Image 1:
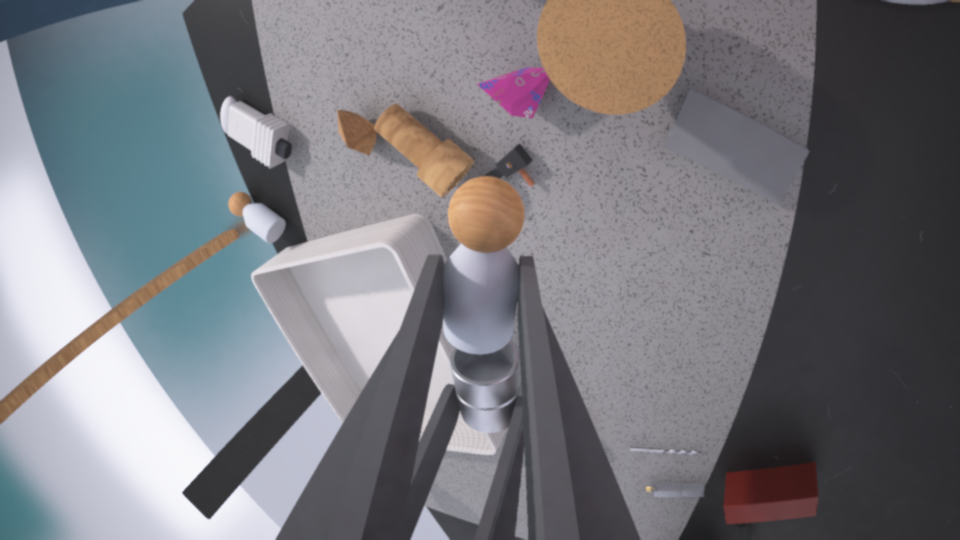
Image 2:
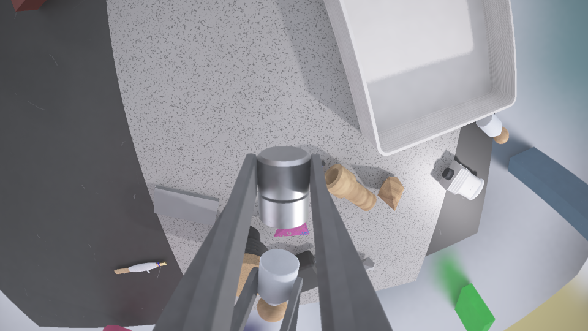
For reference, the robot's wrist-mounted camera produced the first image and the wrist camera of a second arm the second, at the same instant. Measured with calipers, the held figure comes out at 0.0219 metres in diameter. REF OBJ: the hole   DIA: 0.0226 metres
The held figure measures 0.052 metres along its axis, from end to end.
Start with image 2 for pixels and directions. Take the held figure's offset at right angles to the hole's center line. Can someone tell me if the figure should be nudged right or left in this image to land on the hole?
It should be nudged right.
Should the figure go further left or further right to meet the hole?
right
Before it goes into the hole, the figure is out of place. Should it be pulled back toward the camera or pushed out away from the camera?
Pushed out
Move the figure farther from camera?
Yes
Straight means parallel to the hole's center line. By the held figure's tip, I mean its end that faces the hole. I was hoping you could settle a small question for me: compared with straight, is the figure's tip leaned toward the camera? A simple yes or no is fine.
Yes
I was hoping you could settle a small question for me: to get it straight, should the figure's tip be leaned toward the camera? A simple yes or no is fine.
No
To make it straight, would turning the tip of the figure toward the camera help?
No
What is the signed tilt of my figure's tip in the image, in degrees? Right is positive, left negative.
8°
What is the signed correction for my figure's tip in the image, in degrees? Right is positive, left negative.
-8°
